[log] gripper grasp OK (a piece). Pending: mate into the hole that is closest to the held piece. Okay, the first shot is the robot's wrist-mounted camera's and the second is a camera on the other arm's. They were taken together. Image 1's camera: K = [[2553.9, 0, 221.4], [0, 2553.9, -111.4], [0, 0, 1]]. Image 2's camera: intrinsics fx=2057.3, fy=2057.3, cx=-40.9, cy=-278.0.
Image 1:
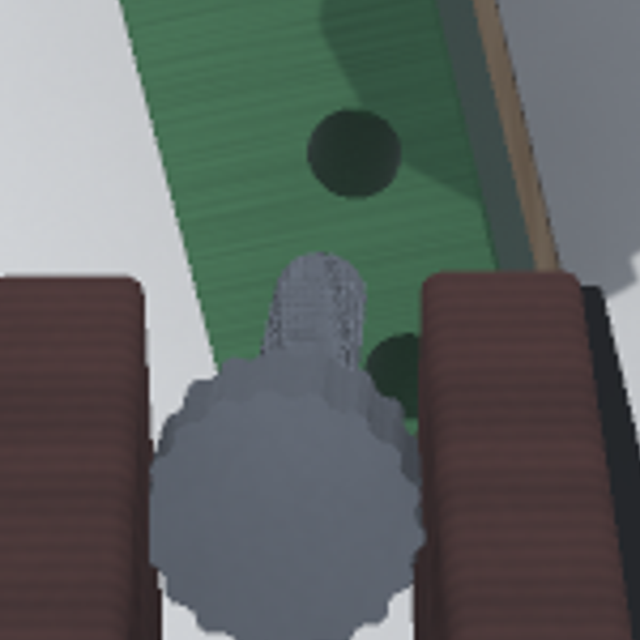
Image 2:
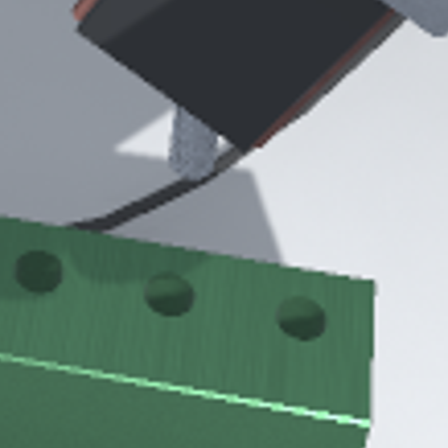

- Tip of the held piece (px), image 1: [320, 294]
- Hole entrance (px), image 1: [354, 153]
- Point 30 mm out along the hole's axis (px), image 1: [318, 306]
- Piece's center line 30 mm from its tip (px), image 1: [286, 492]
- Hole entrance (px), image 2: [169, 294]
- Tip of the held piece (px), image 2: [191, 162]
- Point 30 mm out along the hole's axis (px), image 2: [193, 153]
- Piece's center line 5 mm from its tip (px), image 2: [194, 135]
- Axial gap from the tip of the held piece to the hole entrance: 28.3 mm
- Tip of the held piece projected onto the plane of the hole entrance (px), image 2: [168, 294]
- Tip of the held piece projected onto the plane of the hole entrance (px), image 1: [353, 152]
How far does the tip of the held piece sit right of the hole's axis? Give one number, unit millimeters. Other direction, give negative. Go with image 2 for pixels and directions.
-0.1
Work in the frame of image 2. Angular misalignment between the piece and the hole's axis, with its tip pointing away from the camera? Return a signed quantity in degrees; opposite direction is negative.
-2.0
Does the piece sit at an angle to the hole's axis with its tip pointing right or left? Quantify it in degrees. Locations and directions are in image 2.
Right, 1.5 degrees
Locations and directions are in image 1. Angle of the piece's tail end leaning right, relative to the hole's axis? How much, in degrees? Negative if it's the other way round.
1.2
